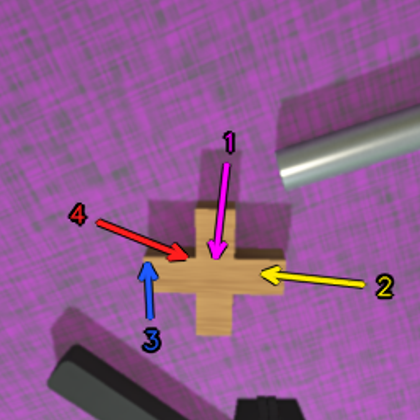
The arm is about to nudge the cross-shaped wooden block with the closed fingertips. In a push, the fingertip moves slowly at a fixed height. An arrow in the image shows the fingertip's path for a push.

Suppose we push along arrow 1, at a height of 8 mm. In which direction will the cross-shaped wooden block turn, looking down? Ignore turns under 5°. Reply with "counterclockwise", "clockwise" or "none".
none
